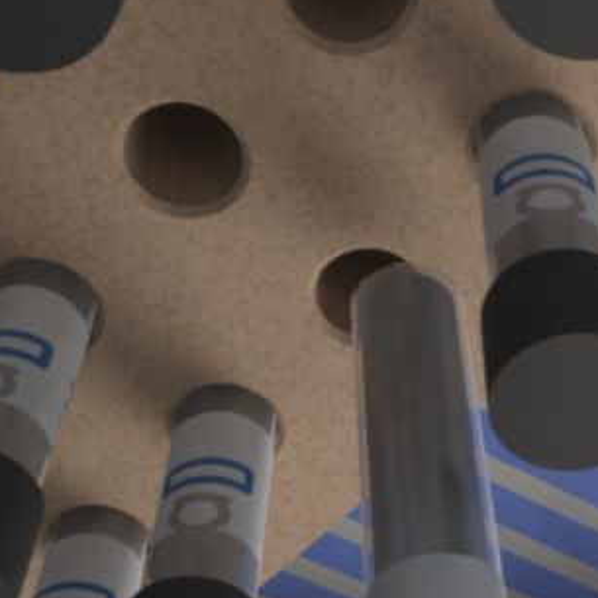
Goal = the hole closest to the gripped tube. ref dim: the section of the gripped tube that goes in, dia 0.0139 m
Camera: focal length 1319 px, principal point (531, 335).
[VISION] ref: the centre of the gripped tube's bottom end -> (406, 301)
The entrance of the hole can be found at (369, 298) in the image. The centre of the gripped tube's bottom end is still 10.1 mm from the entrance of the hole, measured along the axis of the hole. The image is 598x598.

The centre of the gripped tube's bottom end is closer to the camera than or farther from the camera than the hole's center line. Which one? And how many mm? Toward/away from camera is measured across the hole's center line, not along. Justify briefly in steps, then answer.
Tip at (406, 301), hole at (369, 298)
Gap along the axis ≈ 10.1 mm
Pushed straight in, it lands at (406, 257)
Its miss has a component of 41.4 px closer to the camera
Scale that way ≈ 6.32 px/mm
Offset = 41.4 / 6.32 = 6.6 mm
Answer: 6.6 mm closer
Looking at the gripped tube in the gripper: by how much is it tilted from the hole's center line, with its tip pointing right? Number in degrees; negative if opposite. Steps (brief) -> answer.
Tip at (406, 301)
30 mm back along its center line: (424, 482)
If it were straight, that would be at (408, 459)
The difference has a component of 16.9 px right
At about 9.33 px/mm, that's 16.9 / 9.33 = 1.8 mm
Its back end leans asin(1.8 / 30) = 3° that way, so its tip points left
Answer: -3
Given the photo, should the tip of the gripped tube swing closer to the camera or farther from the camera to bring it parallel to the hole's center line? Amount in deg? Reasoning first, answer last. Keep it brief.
Tip at (406, 301)
30 mm back along its center line: (424, 482)
If it were straight, that would be at (408, 459)
The difference has a component of 23.9 px farther from the camera
At about 6.99 px/mm, that's 23.9 / 6.99 = 3.4 mm
Its back end leans asin(3.4 / 30) = 7° that way, so its tip points closer to the camera
Answer: 7 degrees farther
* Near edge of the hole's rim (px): (369, 252)
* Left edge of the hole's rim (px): (314, 297)
